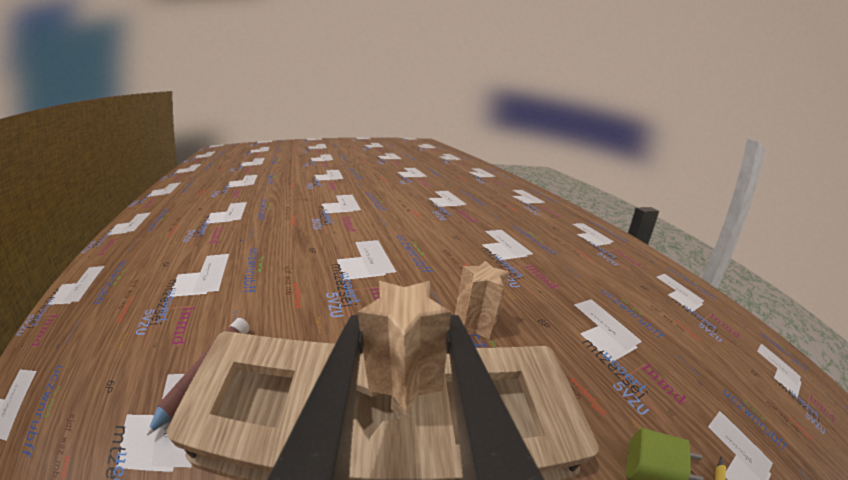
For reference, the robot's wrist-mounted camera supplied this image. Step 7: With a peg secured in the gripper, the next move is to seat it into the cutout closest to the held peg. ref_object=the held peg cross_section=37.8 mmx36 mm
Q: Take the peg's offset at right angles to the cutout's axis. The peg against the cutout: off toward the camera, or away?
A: away
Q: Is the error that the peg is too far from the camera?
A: Yes
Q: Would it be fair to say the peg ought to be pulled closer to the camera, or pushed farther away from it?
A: pulled
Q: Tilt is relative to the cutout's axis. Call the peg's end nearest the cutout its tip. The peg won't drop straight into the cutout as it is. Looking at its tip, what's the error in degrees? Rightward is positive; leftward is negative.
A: +4°
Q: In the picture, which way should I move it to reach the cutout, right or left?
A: left
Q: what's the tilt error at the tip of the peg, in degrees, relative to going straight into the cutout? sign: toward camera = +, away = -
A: -2°
